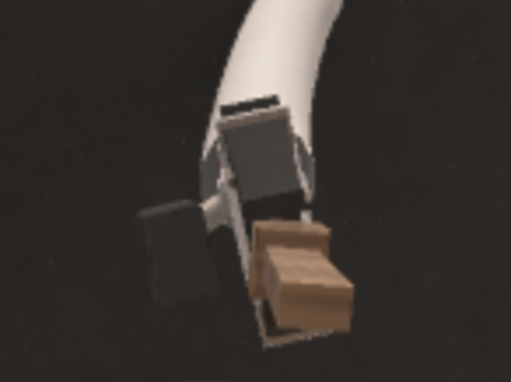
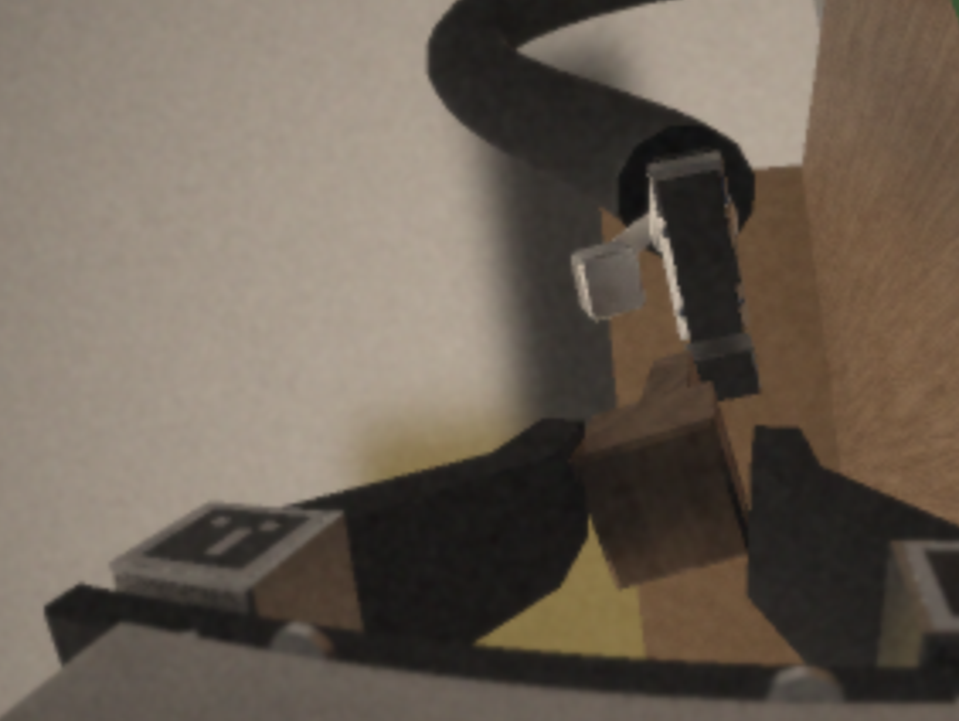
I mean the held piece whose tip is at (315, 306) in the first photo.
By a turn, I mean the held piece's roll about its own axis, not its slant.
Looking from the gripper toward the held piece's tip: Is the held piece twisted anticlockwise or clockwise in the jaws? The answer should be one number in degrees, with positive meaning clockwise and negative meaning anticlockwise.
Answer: -17

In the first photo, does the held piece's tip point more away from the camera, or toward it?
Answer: Toward
